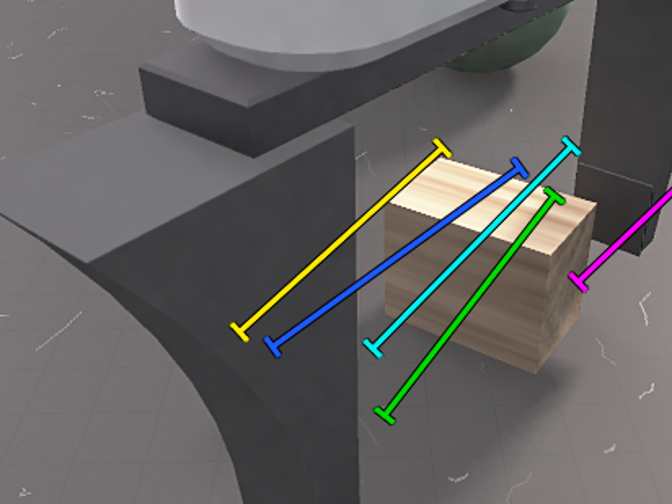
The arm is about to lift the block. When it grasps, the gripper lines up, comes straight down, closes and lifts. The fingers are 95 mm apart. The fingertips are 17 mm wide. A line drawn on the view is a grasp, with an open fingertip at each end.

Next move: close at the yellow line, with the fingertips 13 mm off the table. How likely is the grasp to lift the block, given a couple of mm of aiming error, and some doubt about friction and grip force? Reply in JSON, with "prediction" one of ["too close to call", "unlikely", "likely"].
{"prediction": "unlikely"}
